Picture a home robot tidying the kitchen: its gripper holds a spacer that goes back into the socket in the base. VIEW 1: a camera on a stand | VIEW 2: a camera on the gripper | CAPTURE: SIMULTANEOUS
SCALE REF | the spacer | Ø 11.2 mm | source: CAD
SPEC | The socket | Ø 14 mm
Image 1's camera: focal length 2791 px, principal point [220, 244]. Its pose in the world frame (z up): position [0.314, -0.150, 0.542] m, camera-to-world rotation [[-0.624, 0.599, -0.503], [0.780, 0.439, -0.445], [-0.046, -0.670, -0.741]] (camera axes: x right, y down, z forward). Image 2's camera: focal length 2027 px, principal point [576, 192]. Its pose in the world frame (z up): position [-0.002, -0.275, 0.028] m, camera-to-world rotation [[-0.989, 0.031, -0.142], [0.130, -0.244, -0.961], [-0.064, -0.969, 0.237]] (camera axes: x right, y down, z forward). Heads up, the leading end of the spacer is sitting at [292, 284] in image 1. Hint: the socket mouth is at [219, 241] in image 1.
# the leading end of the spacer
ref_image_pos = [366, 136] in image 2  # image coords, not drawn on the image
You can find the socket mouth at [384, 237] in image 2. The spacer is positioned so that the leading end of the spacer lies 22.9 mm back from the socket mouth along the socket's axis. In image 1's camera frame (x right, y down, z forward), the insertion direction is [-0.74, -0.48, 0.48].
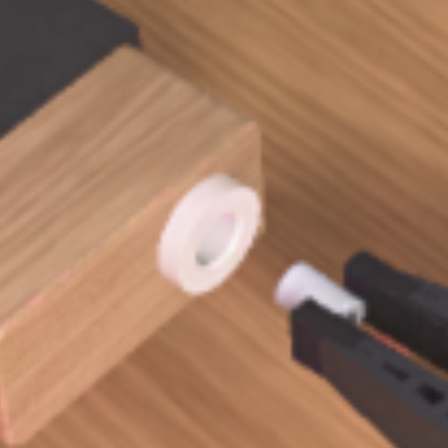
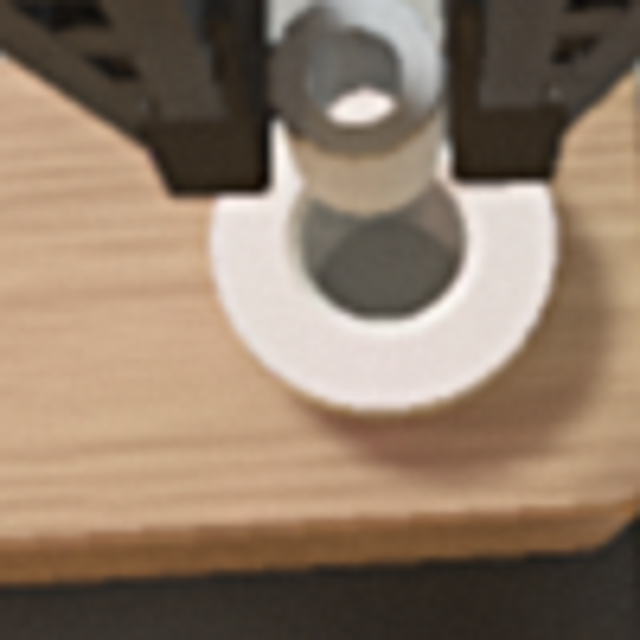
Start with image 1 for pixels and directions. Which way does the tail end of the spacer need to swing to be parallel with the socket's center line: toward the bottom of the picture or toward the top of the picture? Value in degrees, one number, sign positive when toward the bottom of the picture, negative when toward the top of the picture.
-2

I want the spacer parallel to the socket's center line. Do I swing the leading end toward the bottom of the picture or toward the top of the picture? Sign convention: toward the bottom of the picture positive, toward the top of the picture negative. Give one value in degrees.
+2

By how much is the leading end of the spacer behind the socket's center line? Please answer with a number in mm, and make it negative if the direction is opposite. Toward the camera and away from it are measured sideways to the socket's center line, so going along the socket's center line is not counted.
-2.2

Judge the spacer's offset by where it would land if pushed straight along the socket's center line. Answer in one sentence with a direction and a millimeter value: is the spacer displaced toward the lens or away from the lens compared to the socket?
It is displaced 2.2 mm toward the lens.
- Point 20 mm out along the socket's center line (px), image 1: [284, 282]
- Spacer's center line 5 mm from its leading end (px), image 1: [308, 295]
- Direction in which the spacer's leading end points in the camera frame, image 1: [-0.73, -0.51, 0.45]
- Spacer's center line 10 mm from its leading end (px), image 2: [360, 101]
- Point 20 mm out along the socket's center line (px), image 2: [377, 176]
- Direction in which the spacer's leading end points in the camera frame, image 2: [-0.06, 0.20, 0.98]
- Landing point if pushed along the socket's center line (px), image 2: [375, 210]
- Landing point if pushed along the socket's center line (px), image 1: [217, 236]
